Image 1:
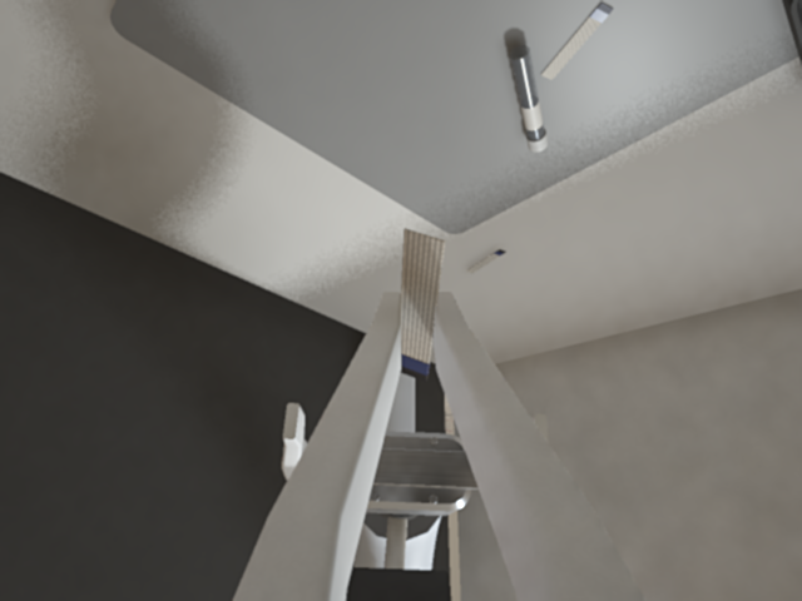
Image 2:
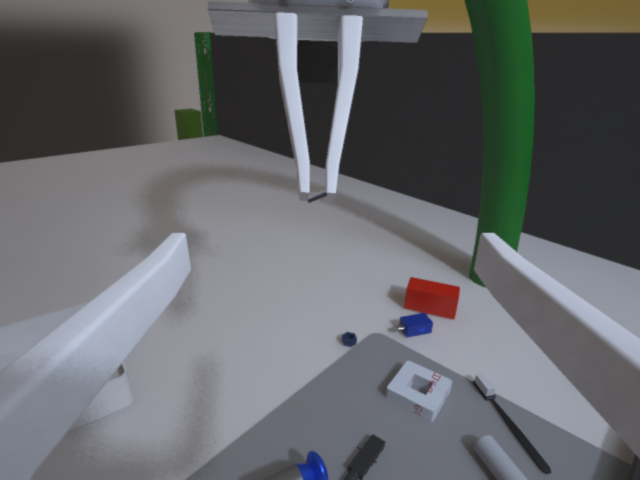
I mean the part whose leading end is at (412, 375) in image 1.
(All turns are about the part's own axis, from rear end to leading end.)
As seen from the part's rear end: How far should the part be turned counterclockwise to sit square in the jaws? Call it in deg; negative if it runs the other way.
23

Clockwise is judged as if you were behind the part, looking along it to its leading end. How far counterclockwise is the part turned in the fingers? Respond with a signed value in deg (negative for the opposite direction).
-23
